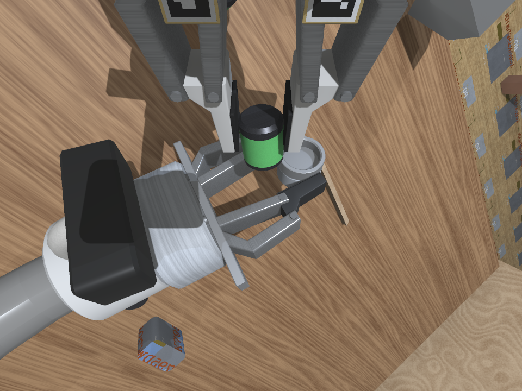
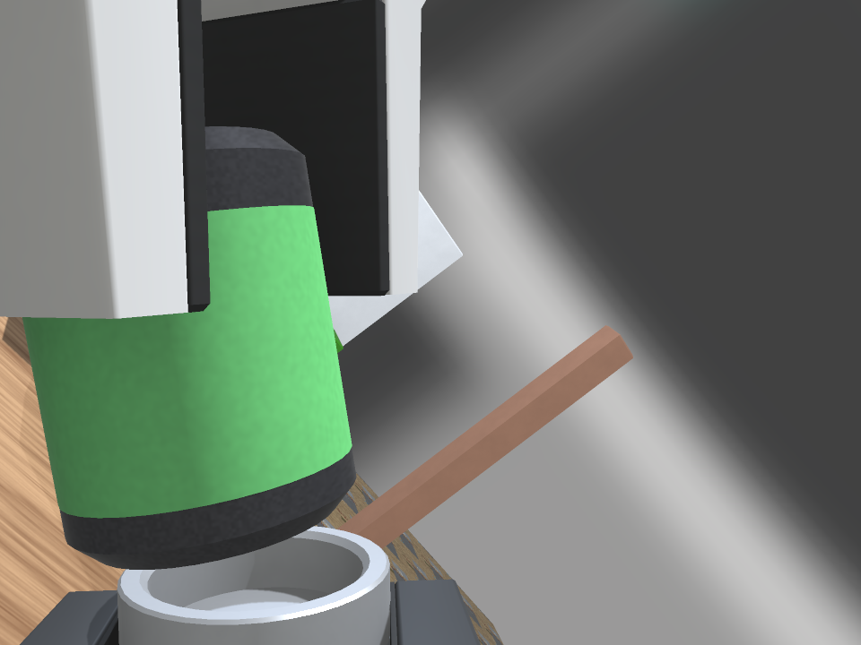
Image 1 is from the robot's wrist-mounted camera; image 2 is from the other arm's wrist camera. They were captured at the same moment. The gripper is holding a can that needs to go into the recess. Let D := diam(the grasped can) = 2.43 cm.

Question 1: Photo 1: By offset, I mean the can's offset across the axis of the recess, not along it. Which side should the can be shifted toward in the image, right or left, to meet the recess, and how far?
Right, 24.5 mm
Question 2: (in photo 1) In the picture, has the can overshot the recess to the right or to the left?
It has overshot to the left.
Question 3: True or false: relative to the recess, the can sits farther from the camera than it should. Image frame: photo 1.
False
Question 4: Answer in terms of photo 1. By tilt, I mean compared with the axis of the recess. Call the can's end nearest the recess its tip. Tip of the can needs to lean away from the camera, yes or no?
Yes
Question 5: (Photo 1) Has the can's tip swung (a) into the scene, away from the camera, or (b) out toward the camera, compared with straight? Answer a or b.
b
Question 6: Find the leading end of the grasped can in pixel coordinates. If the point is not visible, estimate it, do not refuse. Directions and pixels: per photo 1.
(263, 158)
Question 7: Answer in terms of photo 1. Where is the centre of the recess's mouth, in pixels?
(302, 153)
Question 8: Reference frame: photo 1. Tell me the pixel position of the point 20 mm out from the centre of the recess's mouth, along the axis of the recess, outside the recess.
(306, 134)
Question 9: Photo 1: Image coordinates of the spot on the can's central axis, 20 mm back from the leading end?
(261, 133)
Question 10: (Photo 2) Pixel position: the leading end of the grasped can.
(220, 522)
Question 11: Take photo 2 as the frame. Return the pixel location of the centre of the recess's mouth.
(257, 564)
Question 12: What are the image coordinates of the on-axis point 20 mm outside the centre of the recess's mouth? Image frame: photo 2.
(254, 405)
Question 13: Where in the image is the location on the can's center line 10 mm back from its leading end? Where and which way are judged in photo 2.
(200, 409)
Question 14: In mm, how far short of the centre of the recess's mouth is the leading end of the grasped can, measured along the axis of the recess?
15.1 mm
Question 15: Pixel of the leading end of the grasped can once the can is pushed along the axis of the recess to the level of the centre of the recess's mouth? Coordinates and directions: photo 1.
(263, 171)
